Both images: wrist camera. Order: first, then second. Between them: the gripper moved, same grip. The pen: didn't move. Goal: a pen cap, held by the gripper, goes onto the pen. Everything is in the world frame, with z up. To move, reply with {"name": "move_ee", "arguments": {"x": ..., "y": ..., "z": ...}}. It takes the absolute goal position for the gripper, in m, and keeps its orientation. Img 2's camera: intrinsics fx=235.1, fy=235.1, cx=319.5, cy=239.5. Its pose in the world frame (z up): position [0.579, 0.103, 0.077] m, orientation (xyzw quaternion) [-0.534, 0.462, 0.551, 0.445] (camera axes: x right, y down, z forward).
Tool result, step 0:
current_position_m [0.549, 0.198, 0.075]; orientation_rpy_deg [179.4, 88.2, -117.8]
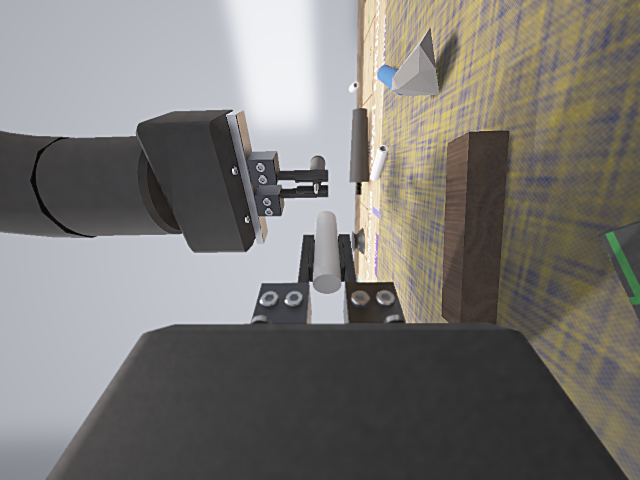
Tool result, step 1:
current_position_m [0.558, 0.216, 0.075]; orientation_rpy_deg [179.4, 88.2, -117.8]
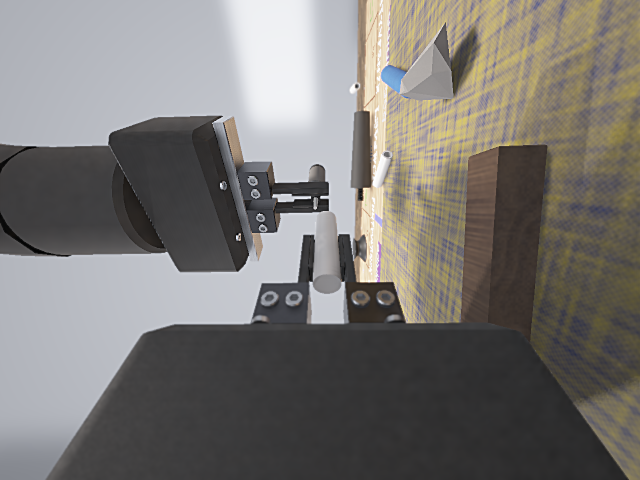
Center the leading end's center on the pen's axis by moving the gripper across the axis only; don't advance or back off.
{"name": "move_ee", "arguments": {"x": 0.560, "y": 0.215, "z": 0.081}}

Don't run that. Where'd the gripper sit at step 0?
[0.549, 0.198, 0.075]

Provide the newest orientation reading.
[179.4, 88.2, -117.8]
